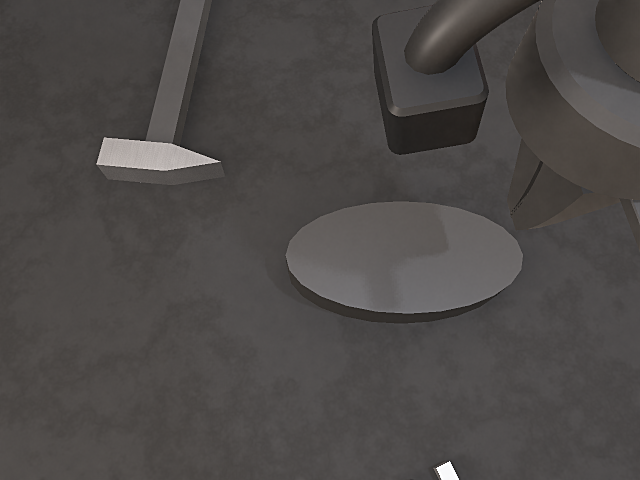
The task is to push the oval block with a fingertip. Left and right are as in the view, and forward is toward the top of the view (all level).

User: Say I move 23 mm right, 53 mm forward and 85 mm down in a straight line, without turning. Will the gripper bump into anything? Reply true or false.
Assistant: false
